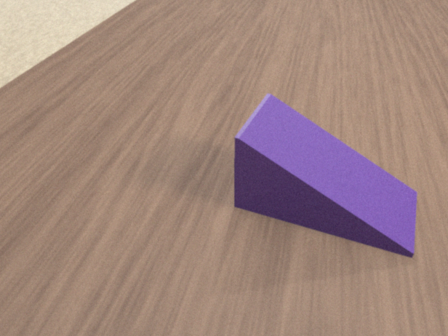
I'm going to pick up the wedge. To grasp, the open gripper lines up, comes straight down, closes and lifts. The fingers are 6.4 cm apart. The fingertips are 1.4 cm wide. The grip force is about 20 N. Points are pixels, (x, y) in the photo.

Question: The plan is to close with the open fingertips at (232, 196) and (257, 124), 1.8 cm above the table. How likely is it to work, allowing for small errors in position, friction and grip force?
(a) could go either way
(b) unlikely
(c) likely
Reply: a
